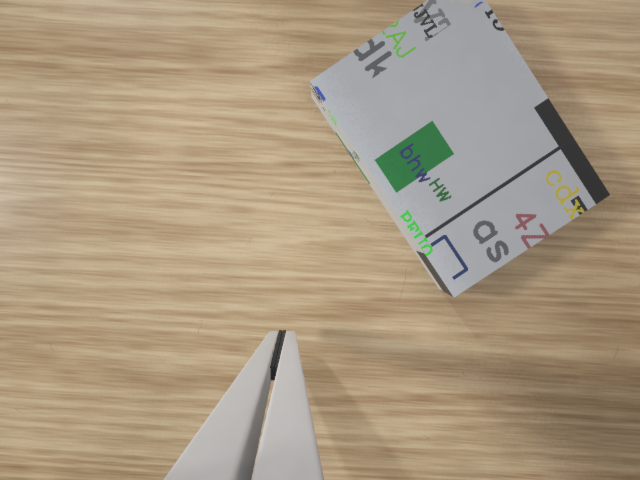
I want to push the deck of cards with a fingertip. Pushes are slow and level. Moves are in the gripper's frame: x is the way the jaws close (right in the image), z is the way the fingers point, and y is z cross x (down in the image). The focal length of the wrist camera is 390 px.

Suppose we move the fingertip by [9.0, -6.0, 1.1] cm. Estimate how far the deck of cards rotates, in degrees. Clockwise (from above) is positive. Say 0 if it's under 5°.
-39

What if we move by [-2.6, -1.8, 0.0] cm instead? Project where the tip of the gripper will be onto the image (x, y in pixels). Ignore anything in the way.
[212, 293]

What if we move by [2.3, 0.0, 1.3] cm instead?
[341, 321]

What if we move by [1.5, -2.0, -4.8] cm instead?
[317, 353]
